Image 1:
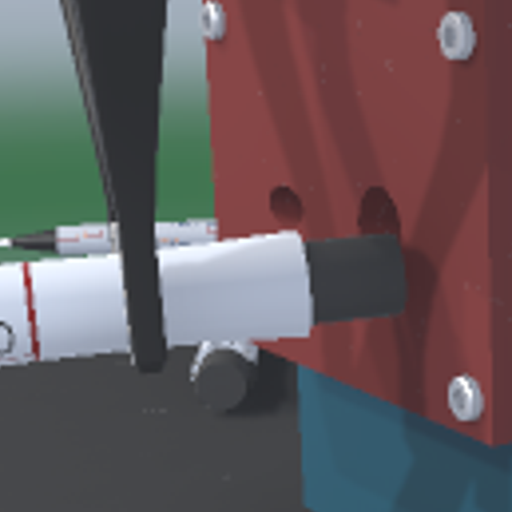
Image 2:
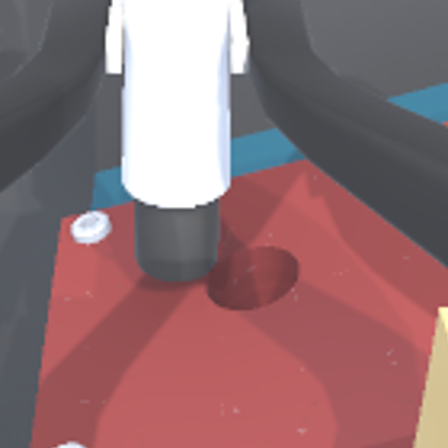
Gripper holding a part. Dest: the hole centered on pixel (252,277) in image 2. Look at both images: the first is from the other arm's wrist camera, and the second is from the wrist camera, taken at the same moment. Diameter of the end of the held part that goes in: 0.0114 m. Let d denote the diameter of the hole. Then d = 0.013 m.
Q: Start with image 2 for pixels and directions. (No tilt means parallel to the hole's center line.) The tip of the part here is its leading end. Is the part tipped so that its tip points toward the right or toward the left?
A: Its tip points toward the left.
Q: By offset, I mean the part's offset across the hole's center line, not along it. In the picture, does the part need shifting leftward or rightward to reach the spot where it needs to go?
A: It needs shifting rightward.
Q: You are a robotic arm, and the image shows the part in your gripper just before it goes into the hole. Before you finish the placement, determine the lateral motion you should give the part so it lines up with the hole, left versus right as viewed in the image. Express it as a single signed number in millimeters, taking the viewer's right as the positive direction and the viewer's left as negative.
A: +8.8 mm
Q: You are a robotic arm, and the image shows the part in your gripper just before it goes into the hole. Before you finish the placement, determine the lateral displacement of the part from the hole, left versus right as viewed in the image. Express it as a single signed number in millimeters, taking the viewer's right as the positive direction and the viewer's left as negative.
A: -8.8 mm
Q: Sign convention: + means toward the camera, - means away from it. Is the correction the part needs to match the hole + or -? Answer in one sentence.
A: The correction is +.
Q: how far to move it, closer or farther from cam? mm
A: closer, 6.1 mm
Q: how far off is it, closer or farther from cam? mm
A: farther, 6.1 mm
